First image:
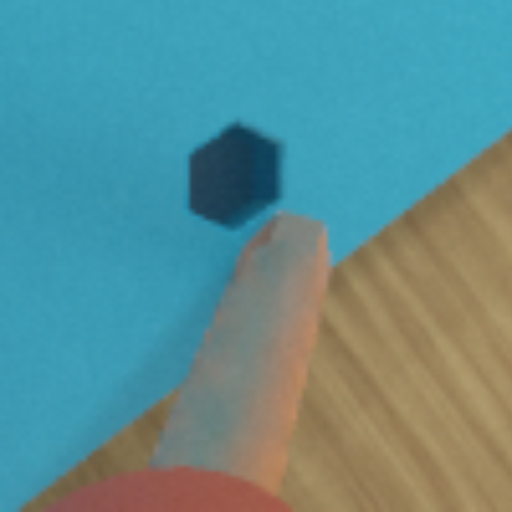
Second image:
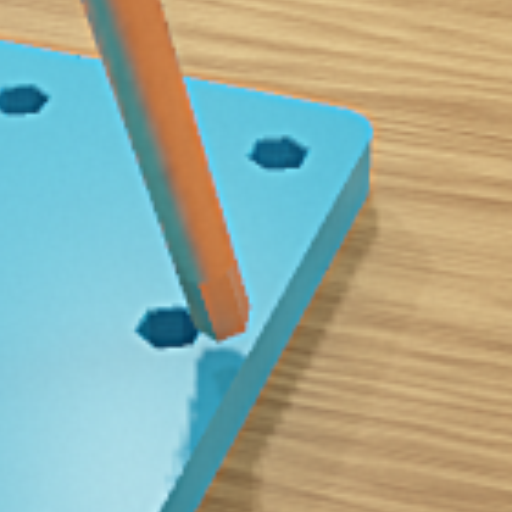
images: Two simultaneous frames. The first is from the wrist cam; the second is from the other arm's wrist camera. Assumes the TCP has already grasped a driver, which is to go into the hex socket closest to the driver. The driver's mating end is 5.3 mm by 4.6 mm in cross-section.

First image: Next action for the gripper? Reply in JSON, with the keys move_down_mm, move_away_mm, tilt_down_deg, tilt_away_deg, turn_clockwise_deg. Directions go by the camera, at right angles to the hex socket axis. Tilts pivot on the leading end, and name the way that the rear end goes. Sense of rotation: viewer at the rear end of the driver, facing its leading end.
{"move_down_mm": -4.3, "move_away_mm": -3.0, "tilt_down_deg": -10, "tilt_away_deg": 18, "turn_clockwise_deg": 10}
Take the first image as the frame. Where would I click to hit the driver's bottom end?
(288, 254)
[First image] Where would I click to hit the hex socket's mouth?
(236, 177)
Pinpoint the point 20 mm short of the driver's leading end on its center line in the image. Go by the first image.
(260, 338)
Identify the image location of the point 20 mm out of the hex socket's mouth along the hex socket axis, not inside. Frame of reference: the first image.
(336, 171)
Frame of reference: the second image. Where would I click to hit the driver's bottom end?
(223, 319)
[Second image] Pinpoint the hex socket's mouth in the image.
(170, 326)
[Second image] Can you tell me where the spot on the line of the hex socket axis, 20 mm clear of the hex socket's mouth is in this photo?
(165, 140)
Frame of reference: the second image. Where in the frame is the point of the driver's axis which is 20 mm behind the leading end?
(181, 187)
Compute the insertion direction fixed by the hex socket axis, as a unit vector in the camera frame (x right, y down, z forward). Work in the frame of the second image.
[0.02, 0.72, 0.69]
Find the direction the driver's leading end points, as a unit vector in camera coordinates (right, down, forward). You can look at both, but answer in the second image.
[0.19, 0.46, 0.87]
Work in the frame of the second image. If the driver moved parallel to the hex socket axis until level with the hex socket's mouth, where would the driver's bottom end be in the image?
(223, 341)
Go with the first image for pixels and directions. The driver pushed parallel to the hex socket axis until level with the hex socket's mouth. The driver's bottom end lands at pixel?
(276, 254)
